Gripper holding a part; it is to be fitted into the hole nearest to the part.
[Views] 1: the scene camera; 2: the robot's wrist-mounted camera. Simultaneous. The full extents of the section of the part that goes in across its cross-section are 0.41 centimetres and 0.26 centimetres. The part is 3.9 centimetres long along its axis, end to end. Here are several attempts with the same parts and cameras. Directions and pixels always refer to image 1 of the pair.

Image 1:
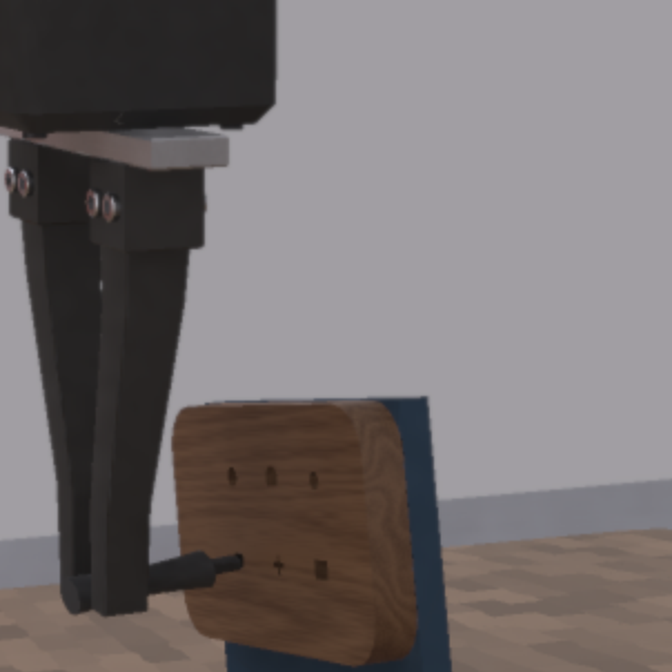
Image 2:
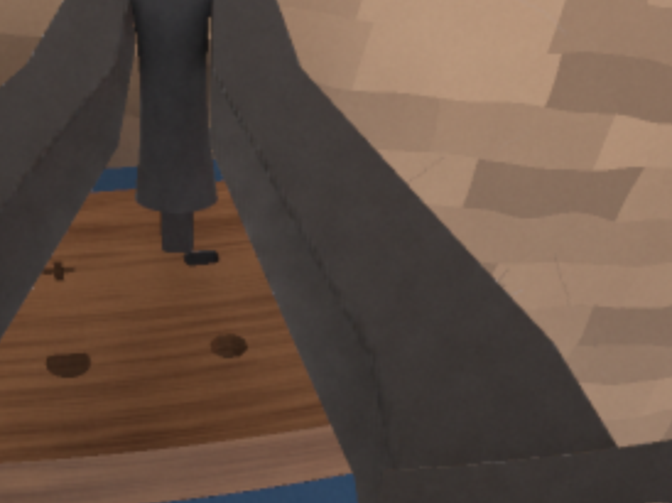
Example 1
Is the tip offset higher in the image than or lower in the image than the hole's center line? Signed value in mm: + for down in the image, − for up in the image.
0
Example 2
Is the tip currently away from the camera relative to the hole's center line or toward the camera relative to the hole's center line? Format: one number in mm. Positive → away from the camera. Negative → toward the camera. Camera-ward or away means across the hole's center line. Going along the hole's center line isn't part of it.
-3
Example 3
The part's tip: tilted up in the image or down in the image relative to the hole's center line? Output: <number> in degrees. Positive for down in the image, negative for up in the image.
-4
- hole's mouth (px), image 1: (239,560)
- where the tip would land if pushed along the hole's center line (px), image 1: (245,561)
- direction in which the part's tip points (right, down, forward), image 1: [0.92, -0.13, 0.38]
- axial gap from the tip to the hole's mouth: 2 mm

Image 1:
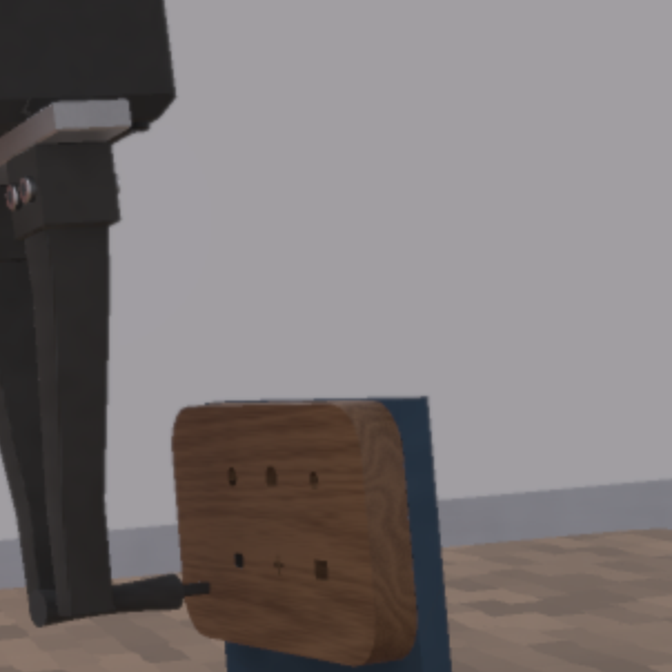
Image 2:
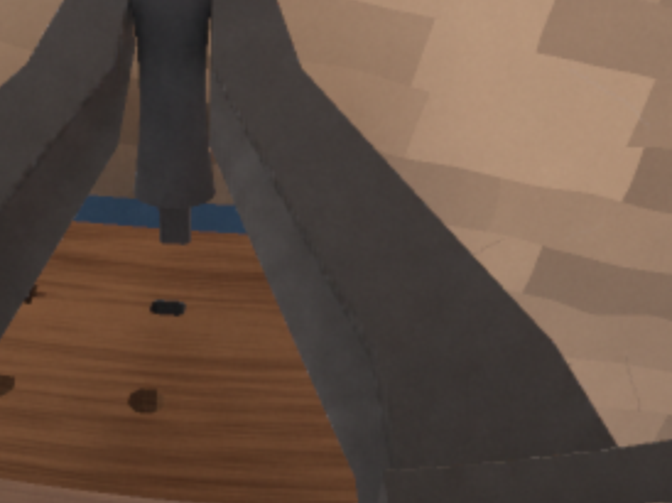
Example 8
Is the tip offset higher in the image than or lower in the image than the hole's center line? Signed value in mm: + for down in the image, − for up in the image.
+5
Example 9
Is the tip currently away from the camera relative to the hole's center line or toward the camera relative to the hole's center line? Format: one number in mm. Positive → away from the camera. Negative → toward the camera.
+1
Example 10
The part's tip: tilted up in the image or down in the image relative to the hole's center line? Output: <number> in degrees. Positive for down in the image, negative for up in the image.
0
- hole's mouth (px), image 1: (239,560)
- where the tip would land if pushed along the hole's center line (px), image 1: (240,583)
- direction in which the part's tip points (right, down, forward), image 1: [0.92, -0.05, 0.38]
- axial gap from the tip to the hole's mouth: 8 mm

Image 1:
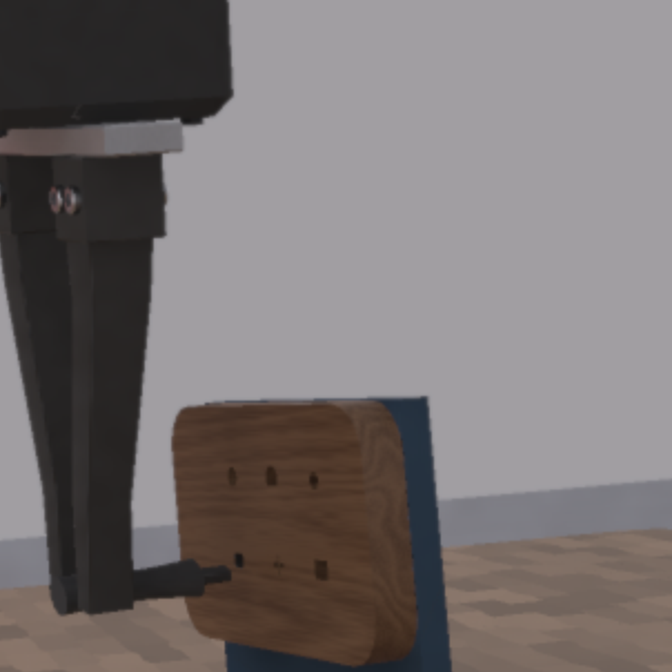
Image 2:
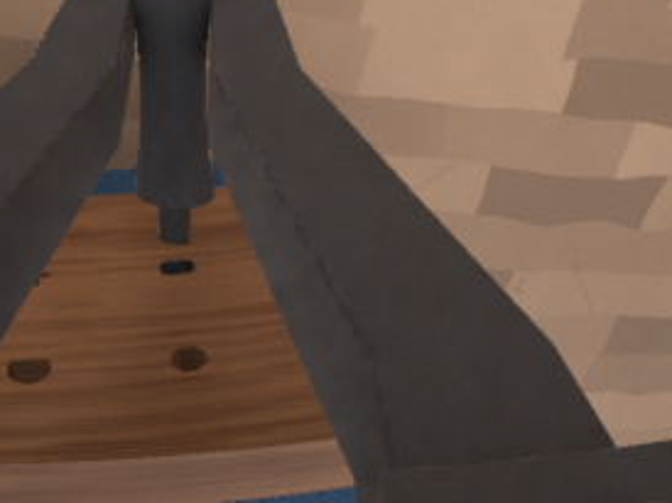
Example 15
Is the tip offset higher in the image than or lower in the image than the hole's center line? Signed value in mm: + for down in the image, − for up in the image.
+2
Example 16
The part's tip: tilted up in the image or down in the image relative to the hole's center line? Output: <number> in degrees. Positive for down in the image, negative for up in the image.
-1
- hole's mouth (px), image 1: (239,560)
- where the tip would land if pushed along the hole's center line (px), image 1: (239,571)
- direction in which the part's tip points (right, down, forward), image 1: [0.93, -0.07, 0.35]
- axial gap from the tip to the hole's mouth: 3 mm

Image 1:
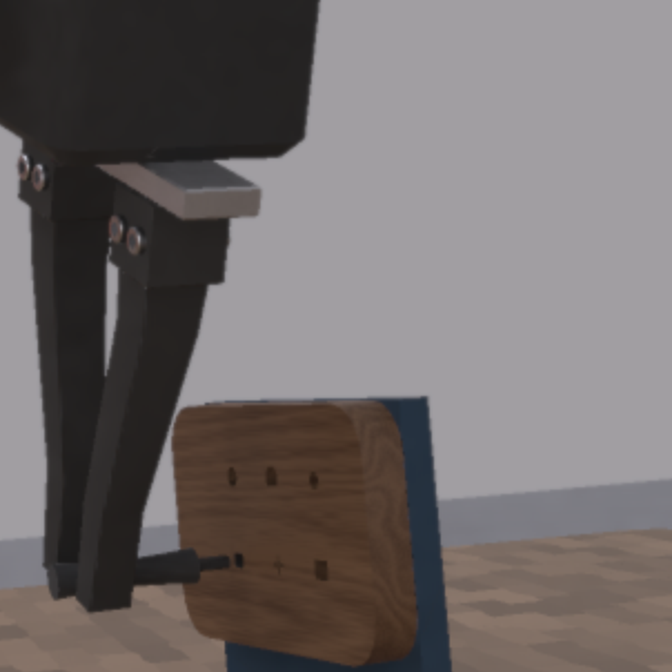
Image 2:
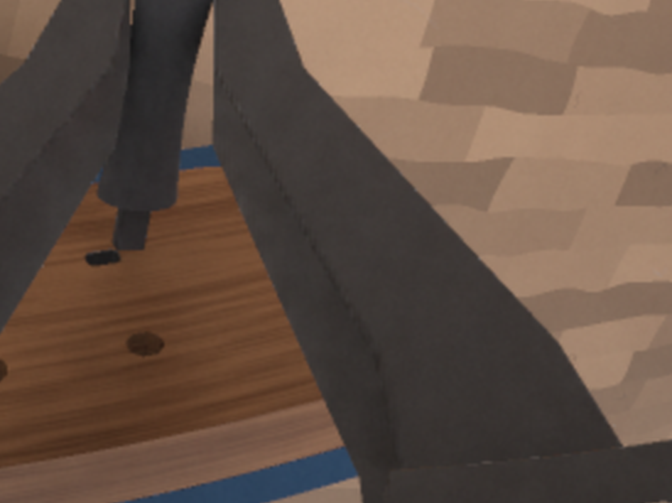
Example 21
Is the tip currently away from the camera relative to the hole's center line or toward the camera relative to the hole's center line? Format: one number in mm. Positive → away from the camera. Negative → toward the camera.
+3
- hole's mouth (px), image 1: (239,560)
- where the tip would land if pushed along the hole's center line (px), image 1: (232,560)
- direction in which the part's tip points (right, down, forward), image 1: [0.97, -0.08, 0.23]
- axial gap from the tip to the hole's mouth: 1 mm
